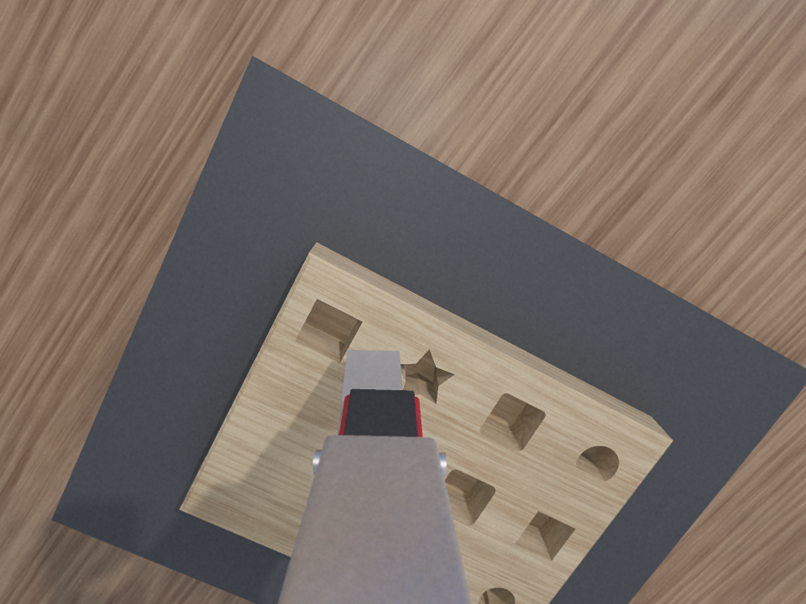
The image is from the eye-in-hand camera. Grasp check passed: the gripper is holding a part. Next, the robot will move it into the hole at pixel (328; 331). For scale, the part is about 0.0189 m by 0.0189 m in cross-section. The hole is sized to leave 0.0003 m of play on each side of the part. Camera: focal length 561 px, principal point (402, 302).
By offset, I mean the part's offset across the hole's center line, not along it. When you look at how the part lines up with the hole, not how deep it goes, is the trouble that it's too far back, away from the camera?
Yes
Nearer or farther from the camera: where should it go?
nearer
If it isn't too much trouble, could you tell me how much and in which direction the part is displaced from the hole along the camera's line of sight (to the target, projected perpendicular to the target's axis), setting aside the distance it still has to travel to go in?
7.9 mm away from the camera
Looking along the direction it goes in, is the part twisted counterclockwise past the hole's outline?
Yes.
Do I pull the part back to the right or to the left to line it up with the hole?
left
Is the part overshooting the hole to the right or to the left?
right
